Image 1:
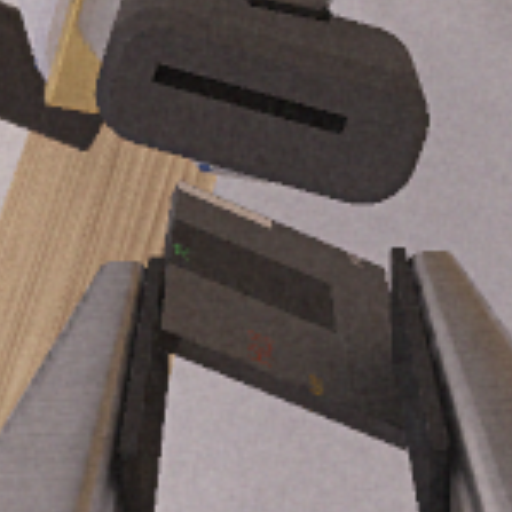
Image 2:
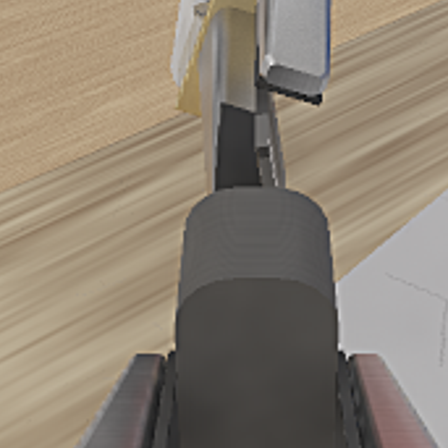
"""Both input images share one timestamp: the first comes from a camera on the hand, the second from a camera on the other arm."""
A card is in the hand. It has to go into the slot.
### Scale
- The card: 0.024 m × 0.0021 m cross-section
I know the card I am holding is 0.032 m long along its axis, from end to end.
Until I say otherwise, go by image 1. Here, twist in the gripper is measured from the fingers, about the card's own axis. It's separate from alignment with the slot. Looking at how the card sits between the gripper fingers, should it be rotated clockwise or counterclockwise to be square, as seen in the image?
Counterclockwise
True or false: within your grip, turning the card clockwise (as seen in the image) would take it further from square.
True
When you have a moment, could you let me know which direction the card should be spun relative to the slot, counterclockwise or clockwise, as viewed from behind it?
Counterclockwise
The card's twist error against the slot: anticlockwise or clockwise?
The twist error is clockwise.
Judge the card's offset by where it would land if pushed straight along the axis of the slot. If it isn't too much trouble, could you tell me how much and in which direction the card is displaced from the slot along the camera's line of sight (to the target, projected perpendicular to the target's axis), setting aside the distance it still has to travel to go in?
5.0 mm away from the camera
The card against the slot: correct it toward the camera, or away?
toward the camera
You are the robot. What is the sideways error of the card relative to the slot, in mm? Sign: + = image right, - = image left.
+3.0 mm
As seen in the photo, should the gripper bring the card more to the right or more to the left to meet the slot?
It should bring it more to the left.
